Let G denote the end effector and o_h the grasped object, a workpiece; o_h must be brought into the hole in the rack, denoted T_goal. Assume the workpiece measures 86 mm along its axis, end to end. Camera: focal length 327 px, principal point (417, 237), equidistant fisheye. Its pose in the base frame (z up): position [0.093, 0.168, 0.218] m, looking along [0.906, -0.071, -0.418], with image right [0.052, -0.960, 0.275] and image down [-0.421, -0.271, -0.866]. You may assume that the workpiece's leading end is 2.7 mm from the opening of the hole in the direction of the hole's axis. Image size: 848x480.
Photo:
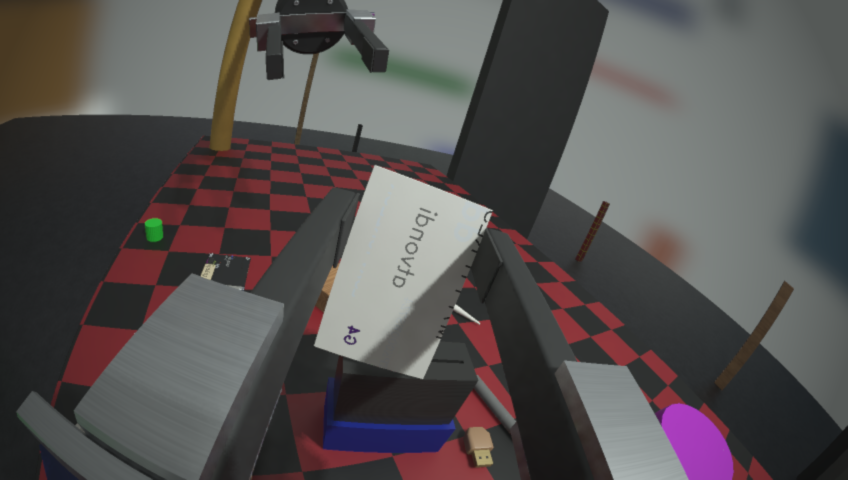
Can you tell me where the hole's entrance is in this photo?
(414, 359)
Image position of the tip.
(369, 363)
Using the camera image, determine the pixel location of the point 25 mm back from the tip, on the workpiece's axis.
(386, 318)
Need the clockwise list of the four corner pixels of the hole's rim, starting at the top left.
(361, 352), (462, 360), (463, 363), (361, 356)
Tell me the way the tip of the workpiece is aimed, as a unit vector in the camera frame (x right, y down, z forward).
[-0.35, 0.93, 0.10]
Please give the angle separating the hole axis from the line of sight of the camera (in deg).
45
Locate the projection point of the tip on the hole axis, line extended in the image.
(416, 355)
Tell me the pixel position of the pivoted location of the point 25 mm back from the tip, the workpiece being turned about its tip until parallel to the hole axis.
(380, 326)
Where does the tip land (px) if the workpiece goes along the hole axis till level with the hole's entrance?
(368, 367)
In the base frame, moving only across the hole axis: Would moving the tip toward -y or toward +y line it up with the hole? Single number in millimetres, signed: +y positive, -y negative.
-22
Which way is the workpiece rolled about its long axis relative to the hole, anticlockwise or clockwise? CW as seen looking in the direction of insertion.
Clockwise
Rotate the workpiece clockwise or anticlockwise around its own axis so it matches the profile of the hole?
Anticlockwise
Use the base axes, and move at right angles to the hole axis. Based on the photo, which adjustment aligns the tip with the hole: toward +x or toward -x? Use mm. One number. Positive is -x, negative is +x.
-13
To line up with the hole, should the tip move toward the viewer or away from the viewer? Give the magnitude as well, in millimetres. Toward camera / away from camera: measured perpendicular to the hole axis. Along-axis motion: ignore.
16 mm away
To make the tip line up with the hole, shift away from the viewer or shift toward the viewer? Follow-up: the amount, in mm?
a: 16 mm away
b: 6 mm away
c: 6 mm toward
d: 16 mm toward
a
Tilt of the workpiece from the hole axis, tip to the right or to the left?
Left
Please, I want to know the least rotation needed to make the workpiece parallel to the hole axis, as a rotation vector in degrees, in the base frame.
[-5, -19, 0]
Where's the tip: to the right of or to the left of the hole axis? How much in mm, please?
20 mm left
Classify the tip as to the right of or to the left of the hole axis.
Left
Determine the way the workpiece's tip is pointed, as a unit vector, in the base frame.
[-0.32, 0.08, -0.94]
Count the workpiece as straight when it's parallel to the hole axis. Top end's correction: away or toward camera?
toward
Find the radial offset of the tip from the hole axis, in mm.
26
